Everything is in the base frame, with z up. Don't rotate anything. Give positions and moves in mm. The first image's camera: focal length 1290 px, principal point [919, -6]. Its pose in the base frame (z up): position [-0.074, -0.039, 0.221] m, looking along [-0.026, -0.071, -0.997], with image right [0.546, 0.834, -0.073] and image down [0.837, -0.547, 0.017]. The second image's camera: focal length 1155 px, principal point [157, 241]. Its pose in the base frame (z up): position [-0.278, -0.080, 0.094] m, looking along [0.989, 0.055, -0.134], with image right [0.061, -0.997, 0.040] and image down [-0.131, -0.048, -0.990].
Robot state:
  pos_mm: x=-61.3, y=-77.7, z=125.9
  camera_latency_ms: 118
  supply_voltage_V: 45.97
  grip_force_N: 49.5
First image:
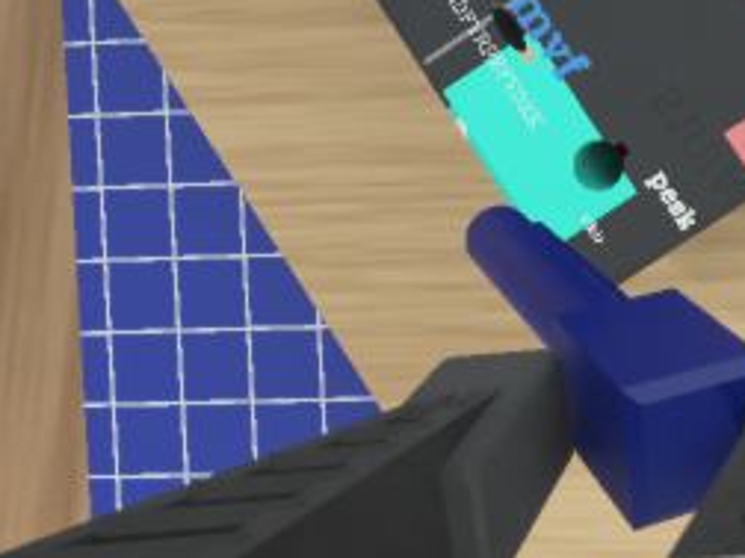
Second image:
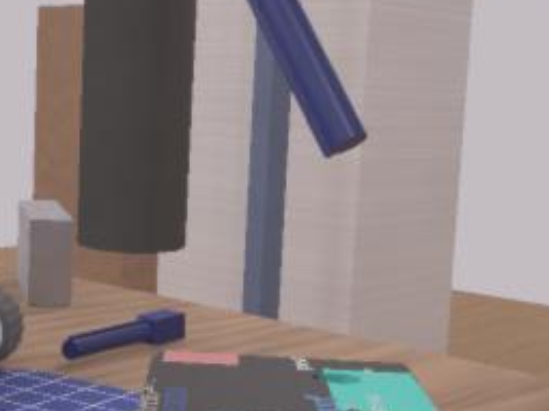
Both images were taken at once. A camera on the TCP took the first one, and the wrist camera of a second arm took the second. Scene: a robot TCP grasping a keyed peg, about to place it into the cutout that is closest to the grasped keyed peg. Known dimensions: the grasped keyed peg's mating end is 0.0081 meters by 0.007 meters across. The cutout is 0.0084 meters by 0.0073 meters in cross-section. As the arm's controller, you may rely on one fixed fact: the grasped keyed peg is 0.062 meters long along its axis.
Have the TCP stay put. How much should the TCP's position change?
x=0.0, y=0.0, z=0.0
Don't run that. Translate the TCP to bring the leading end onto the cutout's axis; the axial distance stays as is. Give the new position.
x=-63.9, y=-78.5, z=125.9
